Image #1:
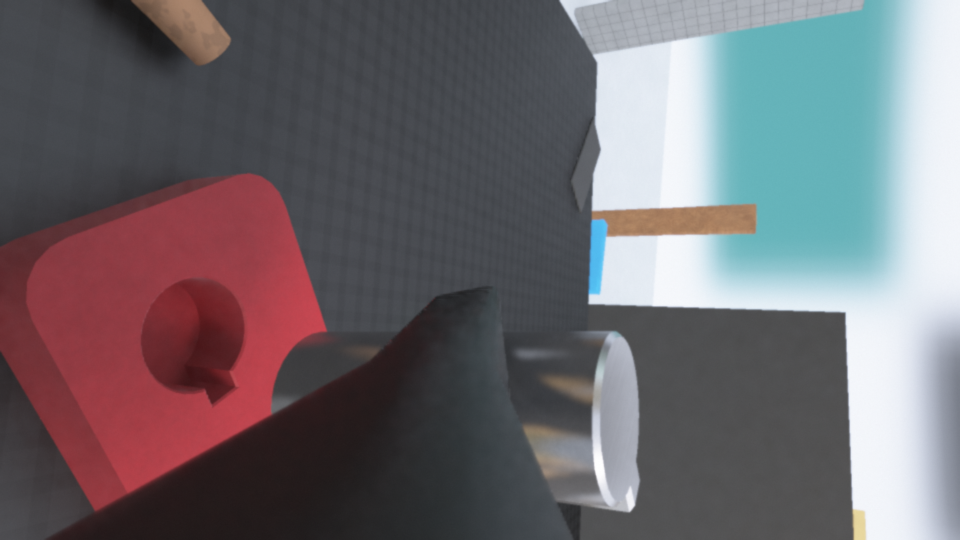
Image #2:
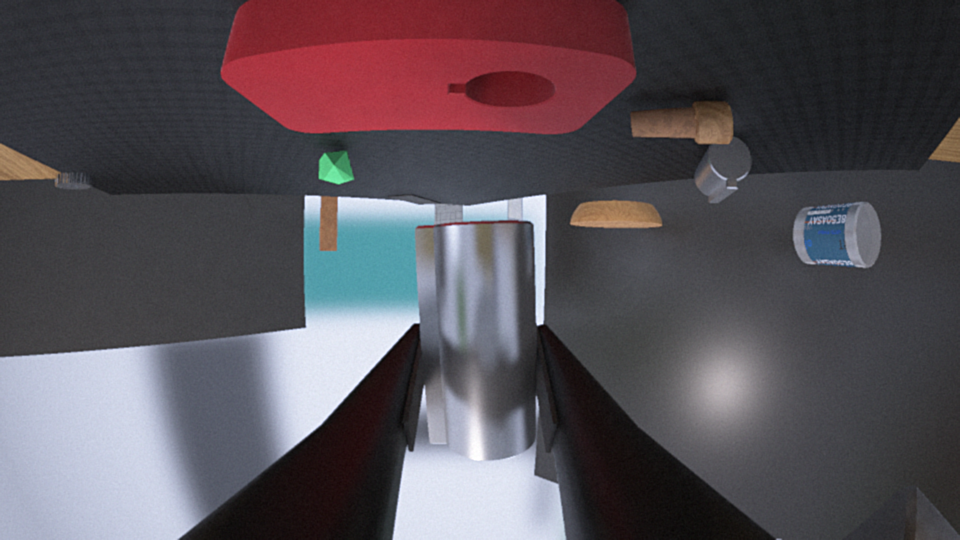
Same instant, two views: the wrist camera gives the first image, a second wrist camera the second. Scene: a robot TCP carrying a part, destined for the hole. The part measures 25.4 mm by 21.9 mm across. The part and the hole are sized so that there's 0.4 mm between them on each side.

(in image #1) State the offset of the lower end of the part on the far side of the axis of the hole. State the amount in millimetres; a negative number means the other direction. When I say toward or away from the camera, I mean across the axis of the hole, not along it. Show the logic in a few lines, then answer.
Image #1: tip at [319, 396], hole at [198, 334]
Image #2: tip at [483, 223], hole at [509, 92]
Let g be the gap along the axis, d the offset away from image #1's camera, and s the offset downward in image #1
s ≈ 8.7 mm
In image #1 it looks 19.6 mm out along the axis: 0.6 g + 0.8 d - 0.05 s = 19.6
In image #2 it looks 27.8 mm out along the axis: 0.91 g + 0.28 d - 0.3 s = 27.8
Solving: g = 33.4 mm, d = 0.0 mm
So: 0.0
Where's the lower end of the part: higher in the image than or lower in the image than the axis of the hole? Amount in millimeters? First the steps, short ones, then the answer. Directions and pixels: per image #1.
Tip at [319, 396], hole at [198, 334]
Gap along the axis ≈ 33.4 mm
Pushed straight in, it lands at [188, 378]
Its miss has a component of 45.5 px toward the bottom of the picture
Scale that way ≈ 5.2 px/mm
Offset = 45.5 / 5.2 = 8.8 mm
So: lower, 8.8 mm
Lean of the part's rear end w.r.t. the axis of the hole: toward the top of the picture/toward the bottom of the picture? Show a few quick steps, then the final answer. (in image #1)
Tip at [319, 396]
50 mm back along its center line: [612, 416]
If it were straight, that would be at [613, 436]
The difference has a component of 20.3 px toward the top of the picture
At about 7.94 px/mm, that's 20.3 / 7.94 = 2.6 mm
Its rear end leans asin(2.6 / 50) = 3° that way, so its tip points toward the bottom of the picture
So: up
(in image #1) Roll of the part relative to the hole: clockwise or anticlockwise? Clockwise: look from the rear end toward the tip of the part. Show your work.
Across its tip, its midline runs from [290, 338] to [344, 449]
Matched to the hole, that would run from [294, 334] to [341, 452]
So it's rolled about 4° anticlockwise
So: anticlockwise
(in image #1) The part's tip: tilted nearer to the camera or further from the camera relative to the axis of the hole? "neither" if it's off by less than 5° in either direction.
neither
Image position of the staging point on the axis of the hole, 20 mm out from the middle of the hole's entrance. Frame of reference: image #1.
[271, 340]
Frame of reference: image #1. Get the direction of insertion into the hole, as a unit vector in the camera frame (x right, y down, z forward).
[-0.90, -0.01, 0.44]
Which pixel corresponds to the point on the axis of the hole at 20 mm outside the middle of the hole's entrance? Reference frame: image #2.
[510, 169]
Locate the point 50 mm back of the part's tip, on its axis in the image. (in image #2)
[490, 434]
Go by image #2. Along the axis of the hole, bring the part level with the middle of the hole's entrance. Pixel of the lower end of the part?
[484, 81]
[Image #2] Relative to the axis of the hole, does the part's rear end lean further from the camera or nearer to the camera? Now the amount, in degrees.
further, 1°
